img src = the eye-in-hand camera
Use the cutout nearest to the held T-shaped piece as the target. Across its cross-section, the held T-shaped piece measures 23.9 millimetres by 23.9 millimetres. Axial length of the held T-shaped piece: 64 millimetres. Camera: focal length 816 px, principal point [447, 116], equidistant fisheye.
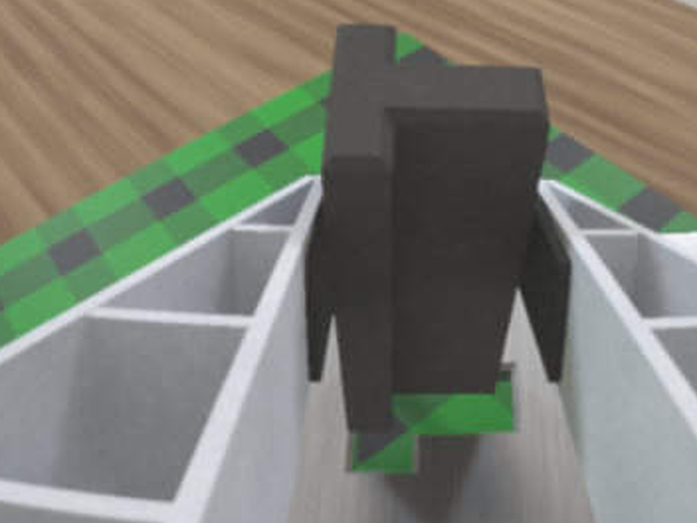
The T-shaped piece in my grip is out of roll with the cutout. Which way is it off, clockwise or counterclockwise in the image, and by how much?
Counterclockwise, by 2°.
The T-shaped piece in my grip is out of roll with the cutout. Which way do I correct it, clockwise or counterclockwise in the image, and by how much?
Clockwise, by 2°.
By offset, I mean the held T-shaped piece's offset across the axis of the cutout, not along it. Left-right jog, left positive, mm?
-2 mm
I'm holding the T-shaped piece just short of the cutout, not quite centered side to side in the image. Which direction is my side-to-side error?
Leftward.
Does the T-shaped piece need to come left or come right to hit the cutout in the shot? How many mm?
Right, 2 mm
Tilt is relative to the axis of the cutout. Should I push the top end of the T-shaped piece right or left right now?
Left
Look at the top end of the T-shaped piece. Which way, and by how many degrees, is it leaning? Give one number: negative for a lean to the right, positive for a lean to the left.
-5°
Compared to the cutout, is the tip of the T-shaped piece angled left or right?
Left.
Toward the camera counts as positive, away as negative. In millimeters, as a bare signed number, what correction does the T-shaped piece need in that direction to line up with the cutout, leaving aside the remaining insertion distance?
3
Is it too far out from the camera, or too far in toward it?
Too far out from the camera, 3 mm.
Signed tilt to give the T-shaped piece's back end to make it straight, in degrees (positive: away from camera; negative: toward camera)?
+5°
